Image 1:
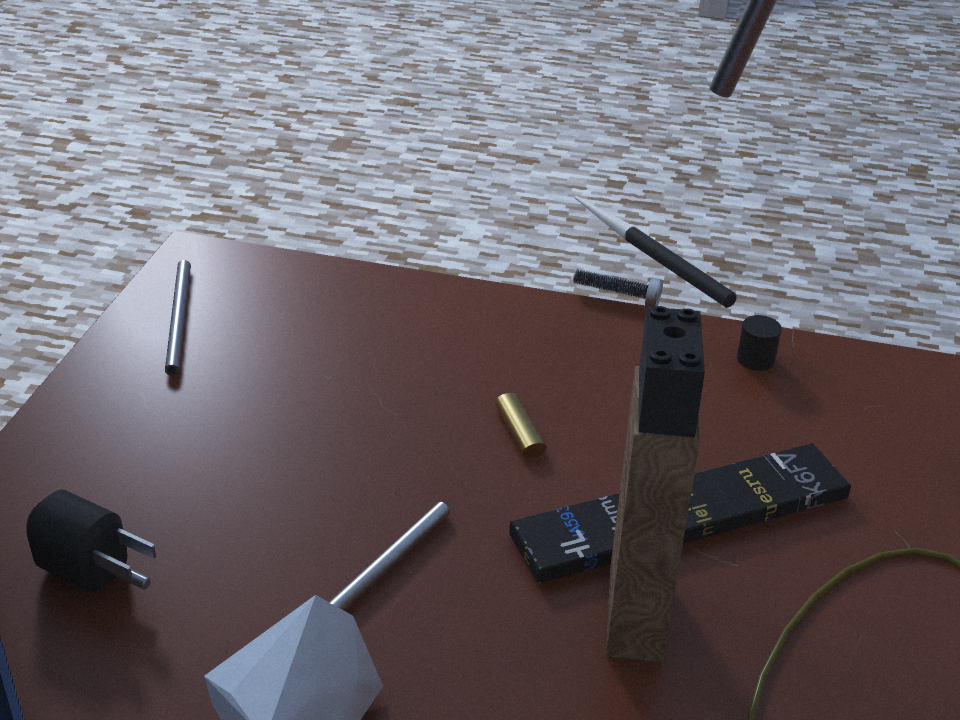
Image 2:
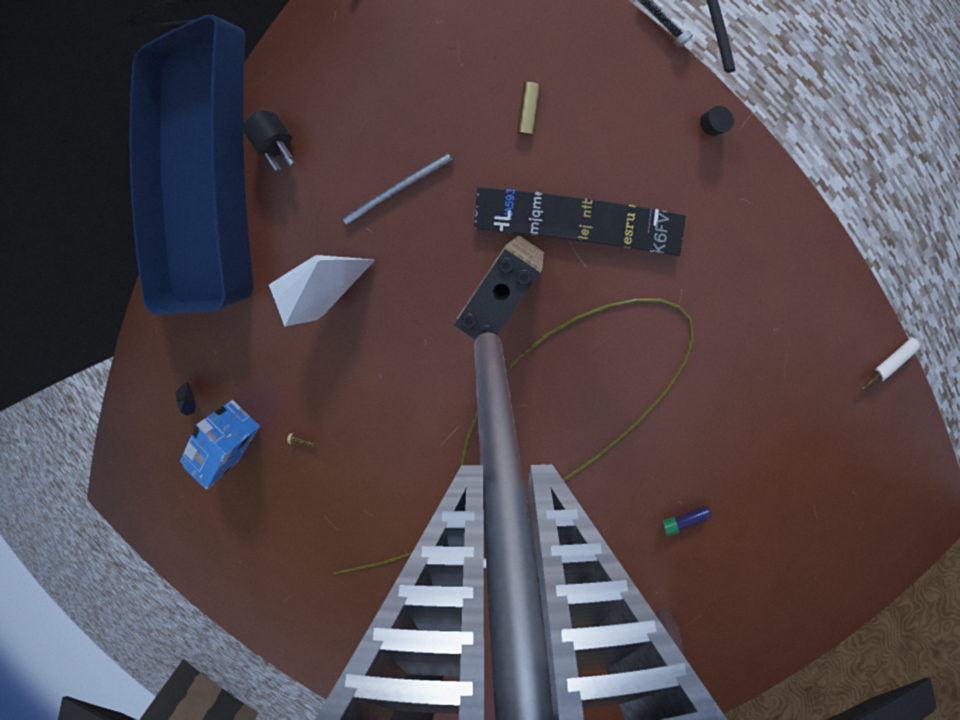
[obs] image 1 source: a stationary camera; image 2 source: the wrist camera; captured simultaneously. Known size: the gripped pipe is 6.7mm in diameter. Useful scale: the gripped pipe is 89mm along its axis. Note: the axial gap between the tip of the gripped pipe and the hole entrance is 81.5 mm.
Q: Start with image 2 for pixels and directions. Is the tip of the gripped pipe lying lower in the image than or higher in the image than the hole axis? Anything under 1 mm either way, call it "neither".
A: lower
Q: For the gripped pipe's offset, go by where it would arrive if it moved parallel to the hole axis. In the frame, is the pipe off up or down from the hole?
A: down
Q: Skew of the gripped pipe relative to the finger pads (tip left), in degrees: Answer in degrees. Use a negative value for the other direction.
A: +2
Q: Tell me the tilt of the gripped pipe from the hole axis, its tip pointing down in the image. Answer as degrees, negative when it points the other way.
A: -17
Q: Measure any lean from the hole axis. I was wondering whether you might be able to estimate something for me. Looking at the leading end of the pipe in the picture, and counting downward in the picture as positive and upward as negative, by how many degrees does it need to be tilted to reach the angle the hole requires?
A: +17°
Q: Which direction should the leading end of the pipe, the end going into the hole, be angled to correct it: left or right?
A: right
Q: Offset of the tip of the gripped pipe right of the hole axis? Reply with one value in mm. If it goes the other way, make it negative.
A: +0.1
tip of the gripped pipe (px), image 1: [720, 90]
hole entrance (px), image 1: [674, 332]
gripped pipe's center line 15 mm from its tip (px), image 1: [742, 44]
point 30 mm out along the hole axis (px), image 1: [685, 247]
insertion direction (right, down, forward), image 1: [-0.04, 0.86, 0.51]
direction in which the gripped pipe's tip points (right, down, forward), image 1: [-0.27, 0.70, 0.66]
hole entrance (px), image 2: [501, 292]
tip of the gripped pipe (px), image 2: [487, 345]
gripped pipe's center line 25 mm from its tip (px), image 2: [494, 405]
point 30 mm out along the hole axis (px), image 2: [497, 299]
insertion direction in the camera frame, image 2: [0.08, -0.24, 0.97]
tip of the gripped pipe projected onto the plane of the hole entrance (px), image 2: [501, 306]
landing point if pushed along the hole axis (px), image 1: [685, 341]
